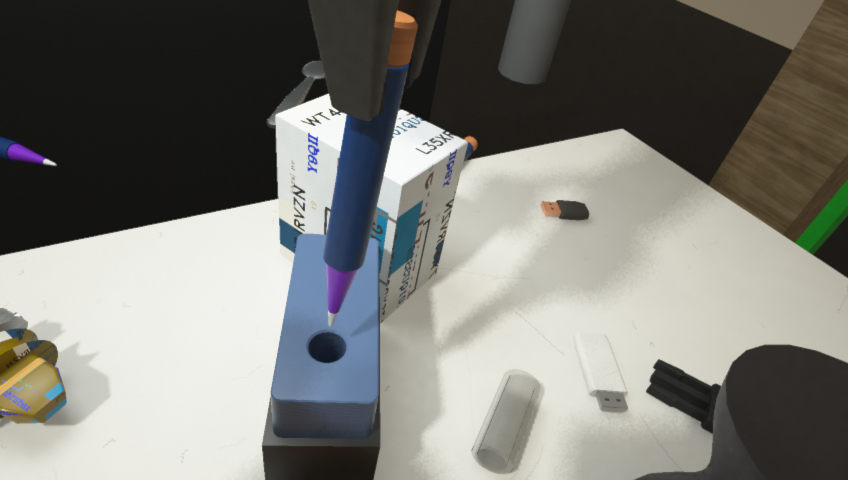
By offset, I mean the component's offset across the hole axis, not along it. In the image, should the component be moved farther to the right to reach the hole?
No

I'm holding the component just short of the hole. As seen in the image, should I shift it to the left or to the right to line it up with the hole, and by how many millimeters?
To the left, 0.7 mm

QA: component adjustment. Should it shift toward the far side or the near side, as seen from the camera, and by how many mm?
Far side, 1.8 mm

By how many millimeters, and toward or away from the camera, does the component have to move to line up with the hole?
1.8 mm away from the camera.

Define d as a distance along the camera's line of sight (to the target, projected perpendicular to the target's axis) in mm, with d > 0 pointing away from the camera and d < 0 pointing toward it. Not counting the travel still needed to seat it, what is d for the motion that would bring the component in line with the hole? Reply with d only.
1.8

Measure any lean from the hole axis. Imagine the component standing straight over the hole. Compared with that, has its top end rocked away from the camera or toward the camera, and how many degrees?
Away from the camera, 4 degrees.

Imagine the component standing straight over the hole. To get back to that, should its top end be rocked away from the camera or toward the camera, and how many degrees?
Toward the camera, 4 degrees.

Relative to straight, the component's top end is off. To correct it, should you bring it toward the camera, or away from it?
toward

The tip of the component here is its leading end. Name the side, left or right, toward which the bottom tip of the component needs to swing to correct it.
right
